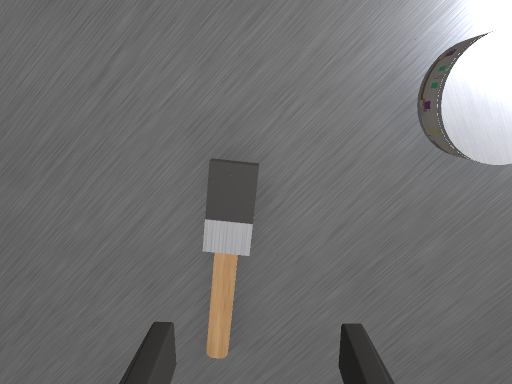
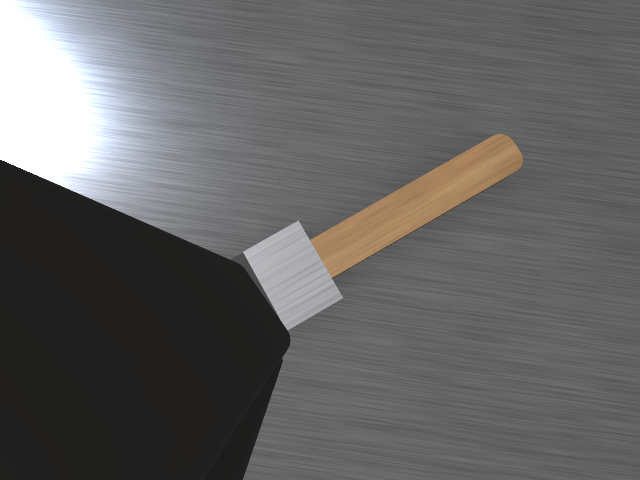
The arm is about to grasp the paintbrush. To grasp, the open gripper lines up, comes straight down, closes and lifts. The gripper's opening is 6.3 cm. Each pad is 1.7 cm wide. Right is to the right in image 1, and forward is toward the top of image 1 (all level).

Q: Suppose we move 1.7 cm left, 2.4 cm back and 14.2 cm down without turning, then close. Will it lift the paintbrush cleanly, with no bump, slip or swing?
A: Yes.

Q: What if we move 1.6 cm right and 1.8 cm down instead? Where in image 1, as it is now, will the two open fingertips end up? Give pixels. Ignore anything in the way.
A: (222, 317) and (368, 318)

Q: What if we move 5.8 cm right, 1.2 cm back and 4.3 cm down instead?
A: (309, 309) and (433, 310)

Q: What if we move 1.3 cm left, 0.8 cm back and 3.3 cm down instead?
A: (164, 312) and (295, 313)

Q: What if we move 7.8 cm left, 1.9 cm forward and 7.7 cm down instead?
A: (71, 228) and (178, 229)

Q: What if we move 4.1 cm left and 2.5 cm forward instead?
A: (59, 284) and (230, 286)
